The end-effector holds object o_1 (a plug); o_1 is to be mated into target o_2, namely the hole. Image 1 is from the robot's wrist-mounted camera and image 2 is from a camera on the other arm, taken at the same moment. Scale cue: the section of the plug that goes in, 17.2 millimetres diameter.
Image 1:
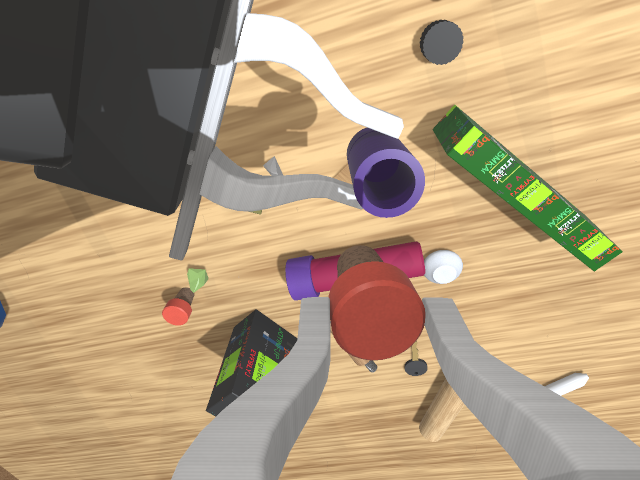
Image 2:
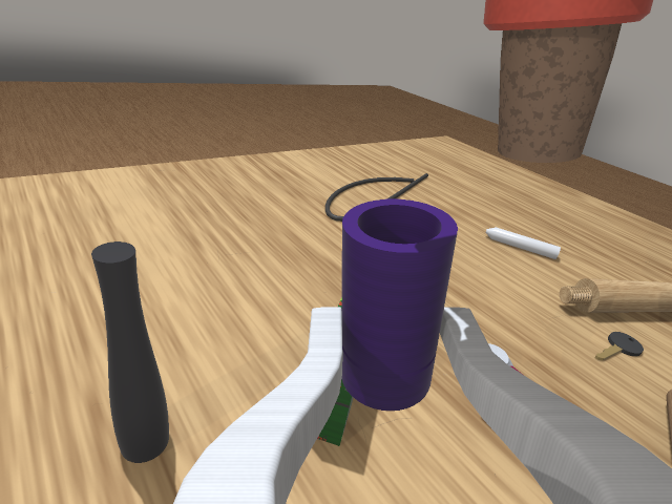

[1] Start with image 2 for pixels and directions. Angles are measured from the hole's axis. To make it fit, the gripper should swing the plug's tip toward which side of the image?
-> Left

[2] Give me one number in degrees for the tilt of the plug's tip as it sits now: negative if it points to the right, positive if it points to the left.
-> -4.6°

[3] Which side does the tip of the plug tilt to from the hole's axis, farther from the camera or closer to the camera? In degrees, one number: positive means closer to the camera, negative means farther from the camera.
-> 1.8

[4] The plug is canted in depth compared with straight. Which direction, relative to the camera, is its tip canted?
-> Toward the camera
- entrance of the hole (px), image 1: [389, 184]
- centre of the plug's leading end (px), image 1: [358, 265]
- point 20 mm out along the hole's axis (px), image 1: [399, 204]
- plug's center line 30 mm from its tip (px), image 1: [376, 316]
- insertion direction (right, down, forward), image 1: [0.01, -0.42, 0.91]
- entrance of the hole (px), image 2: [399, 222]
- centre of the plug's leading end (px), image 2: [538, 151]
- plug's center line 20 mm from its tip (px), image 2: [558, 32]
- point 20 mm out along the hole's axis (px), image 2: [407, 128]
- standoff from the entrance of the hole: 0.016 m
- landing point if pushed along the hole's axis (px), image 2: [518, 227]
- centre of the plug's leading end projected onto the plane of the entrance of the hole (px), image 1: [355, 243]

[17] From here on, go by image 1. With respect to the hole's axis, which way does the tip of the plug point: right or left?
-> left

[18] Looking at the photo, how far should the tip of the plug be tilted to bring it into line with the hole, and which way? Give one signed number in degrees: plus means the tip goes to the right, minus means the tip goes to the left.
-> 4.8°
